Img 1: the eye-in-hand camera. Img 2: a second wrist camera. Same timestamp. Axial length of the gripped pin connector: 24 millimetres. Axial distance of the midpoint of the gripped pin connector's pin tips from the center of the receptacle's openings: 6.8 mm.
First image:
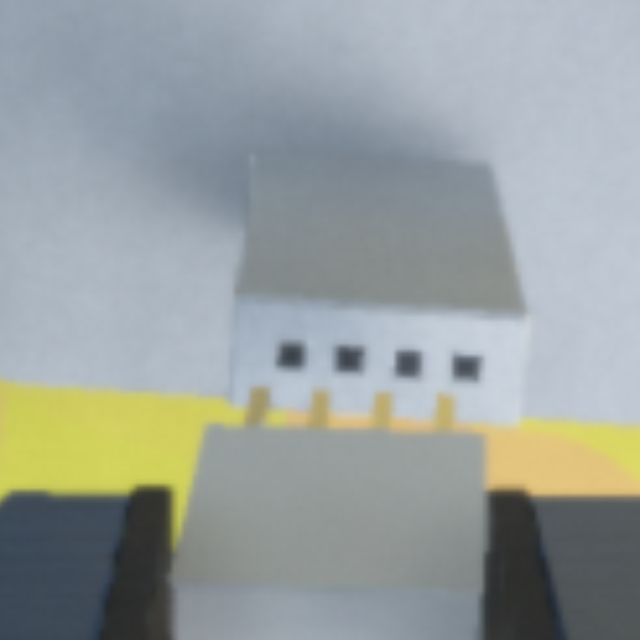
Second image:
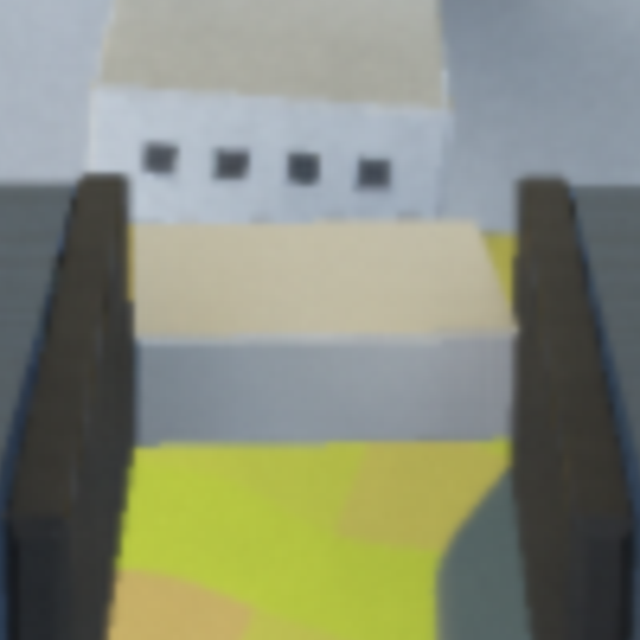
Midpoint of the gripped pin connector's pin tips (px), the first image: (353, 398)
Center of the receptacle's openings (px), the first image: (378, 362)
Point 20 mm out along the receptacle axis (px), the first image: (384, 490)
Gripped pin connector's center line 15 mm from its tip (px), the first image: (337, 531)
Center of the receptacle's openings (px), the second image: (267, 168)
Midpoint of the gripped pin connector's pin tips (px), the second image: (297, 224)
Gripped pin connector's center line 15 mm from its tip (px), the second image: (314, 319)
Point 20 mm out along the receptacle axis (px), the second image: (257, 338)
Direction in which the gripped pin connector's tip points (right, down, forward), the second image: [-0.08, -0.19, 0.98]
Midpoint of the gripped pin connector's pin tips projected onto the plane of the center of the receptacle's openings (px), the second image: (299, 171)
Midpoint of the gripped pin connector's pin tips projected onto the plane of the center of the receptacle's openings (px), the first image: (352, 360)
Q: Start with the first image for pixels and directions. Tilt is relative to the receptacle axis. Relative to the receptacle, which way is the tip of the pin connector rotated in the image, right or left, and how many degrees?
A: Right, 4 degrees
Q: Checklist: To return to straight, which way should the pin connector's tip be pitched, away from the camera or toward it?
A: The tip should be pitched 7° away from the camera.
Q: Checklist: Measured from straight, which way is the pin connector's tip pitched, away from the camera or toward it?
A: The tip is pitched 7° toward the camera.
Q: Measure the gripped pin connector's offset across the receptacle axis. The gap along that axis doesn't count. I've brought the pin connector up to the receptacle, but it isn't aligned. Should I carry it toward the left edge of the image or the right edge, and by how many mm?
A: The right edge, 1.5 mm
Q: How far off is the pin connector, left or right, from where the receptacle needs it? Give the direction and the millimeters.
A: 1.5 mm left
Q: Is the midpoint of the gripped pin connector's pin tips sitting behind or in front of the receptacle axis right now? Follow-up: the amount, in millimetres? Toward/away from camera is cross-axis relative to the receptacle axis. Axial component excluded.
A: 0.2 mm in front
